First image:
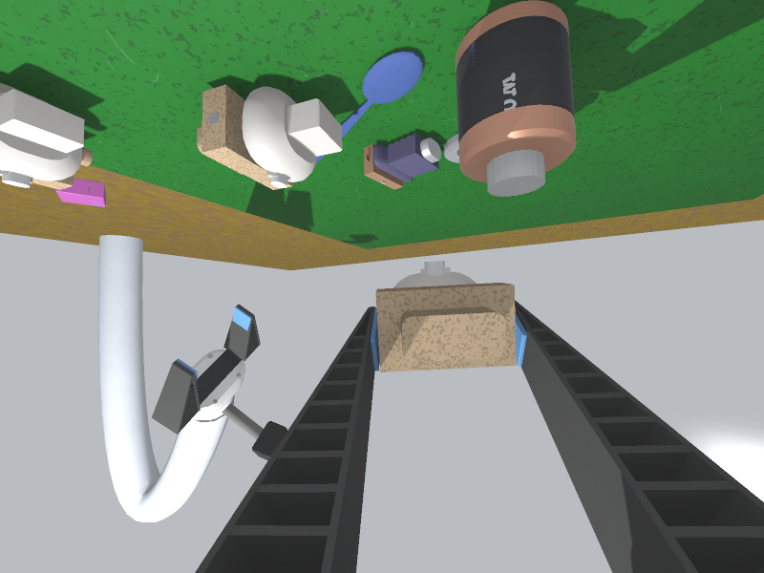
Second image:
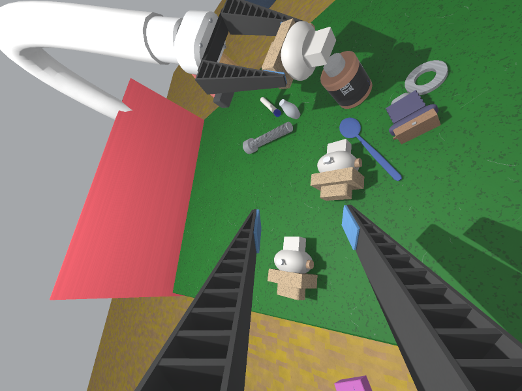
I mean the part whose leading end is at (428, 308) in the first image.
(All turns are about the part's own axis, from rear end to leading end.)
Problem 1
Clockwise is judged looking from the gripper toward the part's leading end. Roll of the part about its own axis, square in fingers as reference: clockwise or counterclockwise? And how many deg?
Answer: 0 deg
